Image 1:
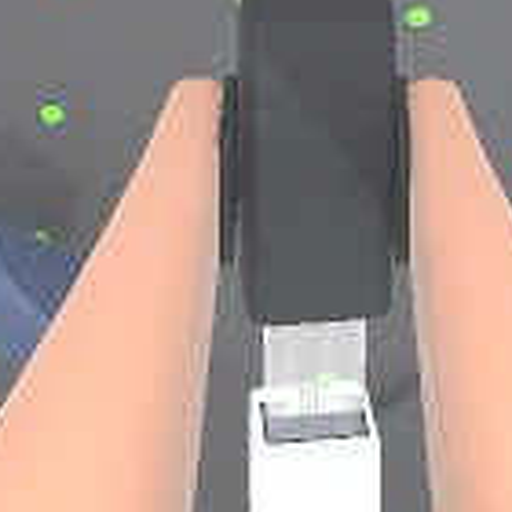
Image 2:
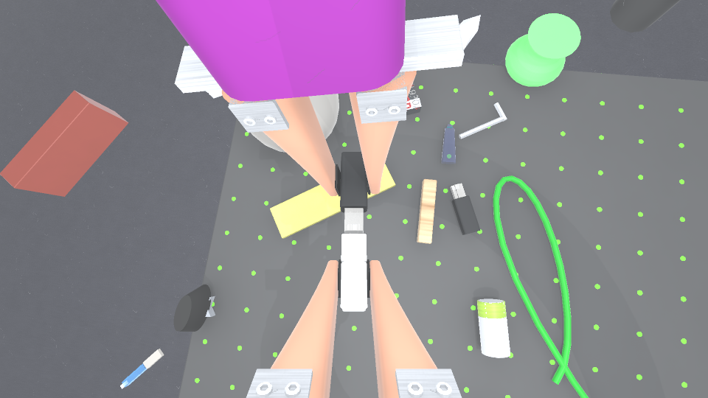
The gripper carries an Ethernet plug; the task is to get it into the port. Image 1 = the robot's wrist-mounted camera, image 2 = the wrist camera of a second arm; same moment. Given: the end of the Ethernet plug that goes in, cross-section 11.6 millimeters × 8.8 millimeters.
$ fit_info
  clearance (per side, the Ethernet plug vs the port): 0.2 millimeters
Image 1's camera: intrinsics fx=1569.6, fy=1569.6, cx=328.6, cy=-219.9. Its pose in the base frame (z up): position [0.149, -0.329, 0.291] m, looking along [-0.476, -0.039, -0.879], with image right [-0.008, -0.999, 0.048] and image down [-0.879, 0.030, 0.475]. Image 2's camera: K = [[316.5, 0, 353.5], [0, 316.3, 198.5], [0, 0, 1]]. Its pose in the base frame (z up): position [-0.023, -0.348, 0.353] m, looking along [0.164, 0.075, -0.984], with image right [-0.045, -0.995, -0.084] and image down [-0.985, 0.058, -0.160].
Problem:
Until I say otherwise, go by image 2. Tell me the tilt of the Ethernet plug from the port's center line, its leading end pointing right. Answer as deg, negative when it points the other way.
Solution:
0.0

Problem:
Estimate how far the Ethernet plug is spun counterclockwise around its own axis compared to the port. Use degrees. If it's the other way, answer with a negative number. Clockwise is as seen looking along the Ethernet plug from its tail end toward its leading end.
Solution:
0.0
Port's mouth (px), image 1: (313, 419)
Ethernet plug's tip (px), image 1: (313, 398)
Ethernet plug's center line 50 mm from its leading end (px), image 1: (315, 27)
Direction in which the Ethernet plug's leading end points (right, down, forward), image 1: [-0.01, 0.96, 0.27]
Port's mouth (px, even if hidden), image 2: (354, 236)
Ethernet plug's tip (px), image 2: (353, 232)
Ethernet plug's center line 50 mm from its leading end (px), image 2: (353, 161)
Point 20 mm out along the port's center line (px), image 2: (354, 206)
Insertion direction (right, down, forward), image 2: [0.00, 0.93, -0.37]
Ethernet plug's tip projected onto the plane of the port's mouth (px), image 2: (353, 236)
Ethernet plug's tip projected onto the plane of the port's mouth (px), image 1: (313, 418)
